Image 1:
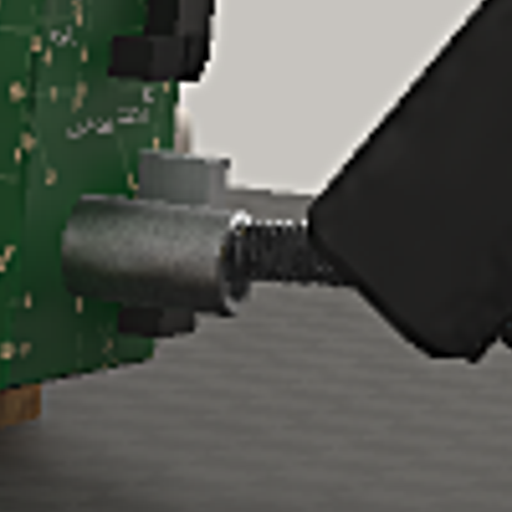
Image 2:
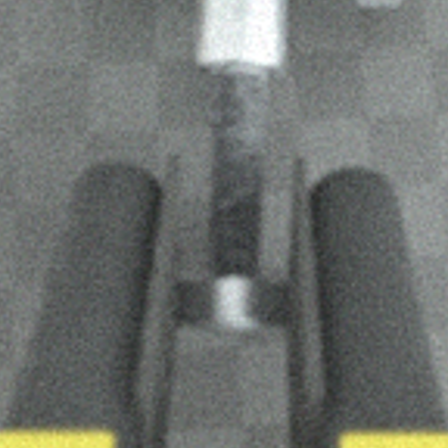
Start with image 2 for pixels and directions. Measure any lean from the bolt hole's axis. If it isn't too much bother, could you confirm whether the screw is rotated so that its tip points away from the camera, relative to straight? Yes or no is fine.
Yes

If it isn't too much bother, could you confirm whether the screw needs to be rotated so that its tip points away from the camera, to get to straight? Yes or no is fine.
No

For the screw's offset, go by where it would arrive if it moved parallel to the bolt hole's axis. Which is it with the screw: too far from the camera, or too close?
Too close to the camera, 1.6 mm.

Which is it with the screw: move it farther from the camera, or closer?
Move it farther from the camera, 1.6 mm.
